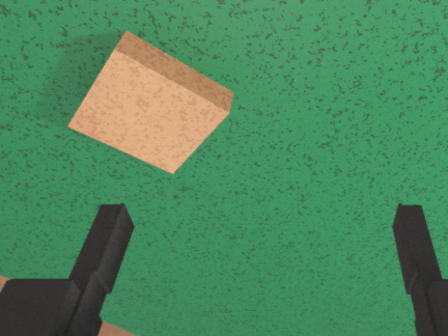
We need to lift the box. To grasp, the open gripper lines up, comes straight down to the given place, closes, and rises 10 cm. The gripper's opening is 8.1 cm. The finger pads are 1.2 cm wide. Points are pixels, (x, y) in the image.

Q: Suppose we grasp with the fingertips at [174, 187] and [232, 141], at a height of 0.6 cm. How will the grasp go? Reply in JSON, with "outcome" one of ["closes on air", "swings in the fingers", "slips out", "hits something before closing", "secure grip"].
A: {"outcome": "closes on air"}
